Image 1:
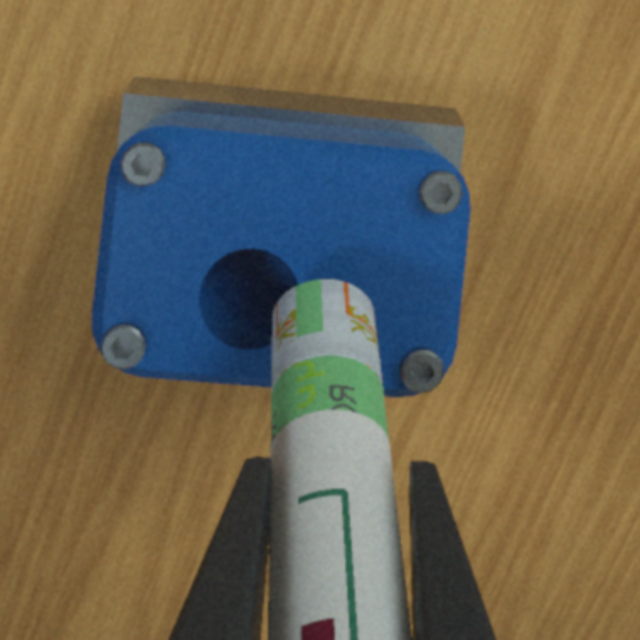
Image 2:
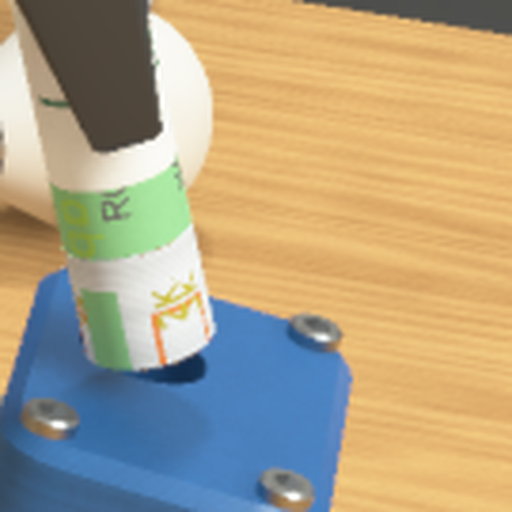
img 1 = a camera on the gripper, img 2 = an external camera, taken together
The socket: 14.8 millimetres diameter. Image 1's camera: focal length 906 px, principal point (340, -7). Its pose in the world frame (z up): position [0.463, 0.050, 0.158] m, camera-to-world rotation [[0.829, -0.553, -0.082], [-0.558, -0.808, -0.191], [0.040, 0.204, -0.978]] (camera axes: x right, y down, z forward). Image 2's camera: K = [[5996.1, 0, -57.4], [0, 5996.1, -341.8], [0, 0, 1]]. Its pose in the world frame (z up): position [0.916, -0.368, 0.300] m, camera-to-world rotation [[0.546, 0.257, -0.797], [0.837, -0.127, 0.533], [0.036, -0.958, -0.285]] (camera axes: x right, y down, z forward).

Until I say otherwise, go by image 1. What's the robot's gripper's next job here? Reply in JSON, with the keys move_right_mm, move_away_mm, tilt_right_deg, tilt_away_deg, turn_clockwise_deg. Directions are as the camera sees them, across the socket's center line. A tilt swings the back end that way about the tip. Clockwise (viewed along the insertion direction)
{"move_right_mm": -10.5, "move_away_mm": -1.0, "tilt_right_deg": 1, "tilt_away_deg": -27, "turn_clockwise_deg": 0}
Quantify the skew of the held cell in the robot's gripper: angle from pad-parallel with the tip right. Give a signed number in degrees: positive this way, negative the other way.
-5
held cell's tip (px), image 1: (323, 316)
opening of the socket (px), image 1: (249, 299)
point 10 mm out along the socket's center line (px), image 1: (247, 322)
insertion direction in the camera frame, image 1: [-0.06, 0.02, 1.00]
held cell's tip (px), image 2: (150, 343)
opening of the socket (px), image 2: (143, 352)
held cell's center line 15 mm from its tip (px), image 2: (124, 219)
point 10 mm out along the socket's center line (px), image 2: (167, 272)
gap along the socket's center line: 5.8 mm
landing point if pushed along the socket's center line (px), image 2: (136, 390)
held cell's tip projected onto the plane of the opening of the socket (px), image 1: (321, 302)
